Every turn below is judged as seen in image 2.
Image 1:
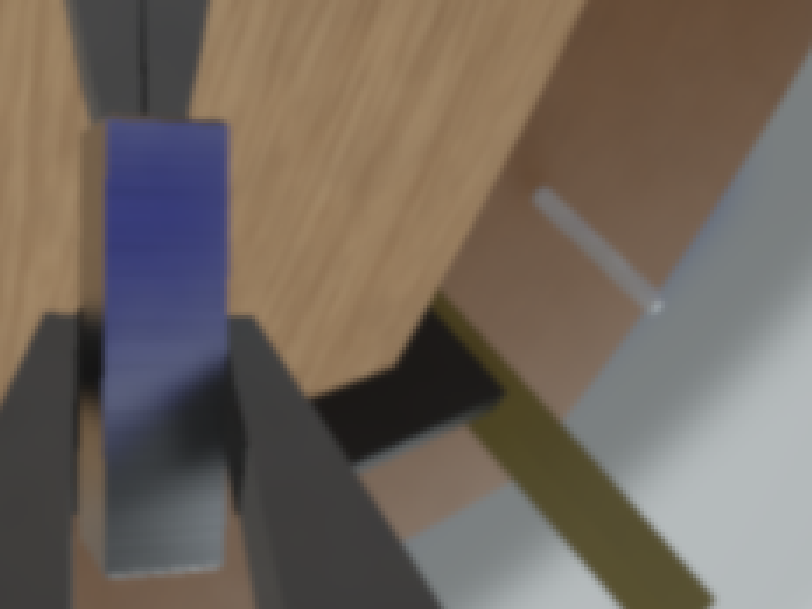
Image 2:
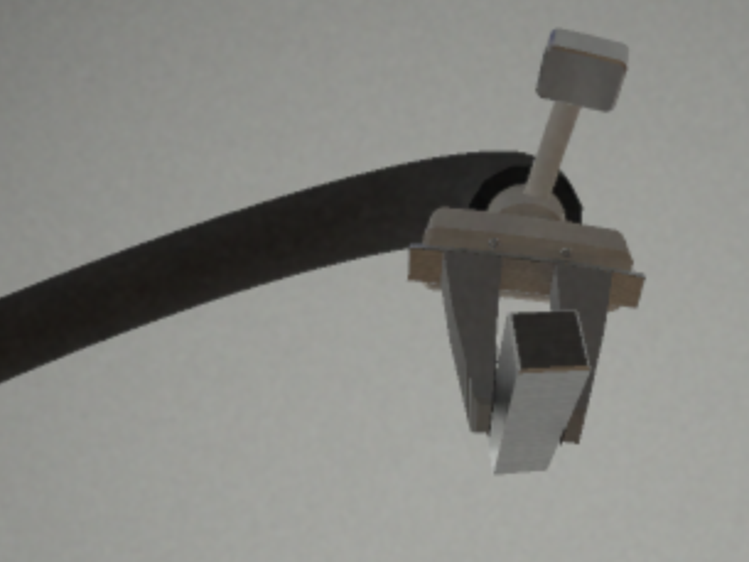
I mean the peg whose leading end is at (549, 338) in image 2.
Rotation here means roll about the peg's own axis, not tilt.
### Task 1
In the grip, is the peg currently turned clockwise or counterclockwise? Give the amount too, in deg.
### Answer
12 degrees counterclockwise
